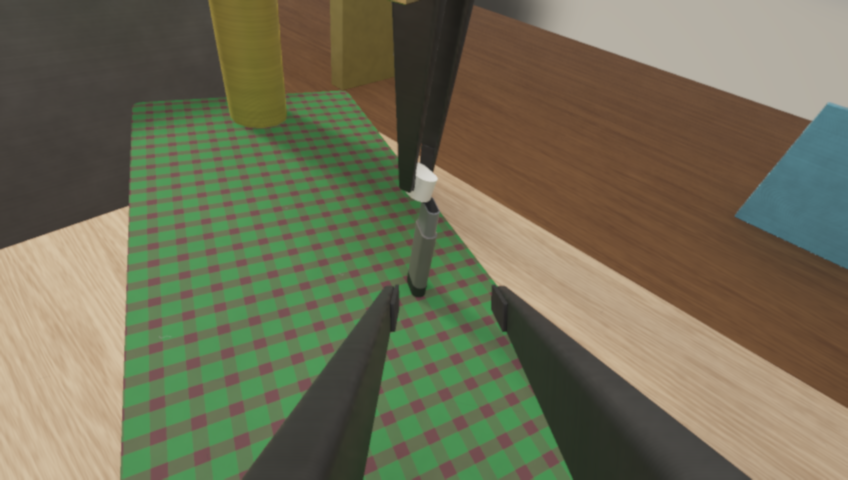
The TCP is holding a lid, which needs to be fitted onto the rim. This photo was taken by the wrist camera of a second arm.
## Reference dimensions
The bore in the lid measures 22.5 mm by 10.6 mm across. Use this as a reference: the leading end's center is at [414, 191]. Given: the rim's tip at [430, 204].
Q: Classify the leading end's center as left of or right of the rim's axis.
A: Left

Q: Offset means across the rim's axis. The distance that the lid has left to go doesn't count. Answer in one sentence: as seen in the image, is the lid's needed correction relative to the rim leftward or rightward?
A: Its needed correction is rightward.

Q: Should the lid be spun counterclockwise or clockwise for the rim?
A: Clockwise

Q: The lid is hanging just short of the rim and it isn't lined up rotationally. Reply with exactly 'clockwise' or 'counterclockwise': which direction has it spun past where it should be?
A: counterclockwise

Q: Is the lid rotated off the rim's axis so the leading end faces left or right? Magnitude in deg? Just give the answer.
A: Left, 9°

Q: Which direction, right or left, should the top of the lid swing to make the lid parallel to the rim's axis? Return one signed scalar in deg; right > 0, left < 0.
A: -9

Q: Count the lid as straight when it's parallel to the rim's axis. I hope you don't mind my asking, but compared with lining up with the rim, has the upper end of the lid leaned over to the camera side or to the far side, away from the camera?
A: Far side

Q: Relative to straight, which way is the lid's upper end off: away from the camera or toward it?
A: Its upper end is off away from the camera.

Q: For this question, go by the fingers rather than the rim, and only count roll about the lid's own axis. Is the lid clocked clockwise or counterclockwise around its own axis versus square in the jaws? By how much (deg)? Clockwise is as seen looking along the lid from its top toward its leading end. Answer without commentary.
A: Clockwise, 26°
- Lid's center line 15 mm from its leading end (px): [420, 172]
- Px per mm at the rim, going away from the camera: 0.9
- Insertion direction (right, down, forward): [-0.13, 0.74, 0.66]
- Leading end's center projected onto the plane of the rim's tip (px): [414, 193]

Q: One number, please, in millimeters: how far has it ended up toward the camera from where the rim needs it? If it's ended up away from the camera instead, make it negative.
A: -10.2 mm
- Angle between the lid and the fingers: 14°
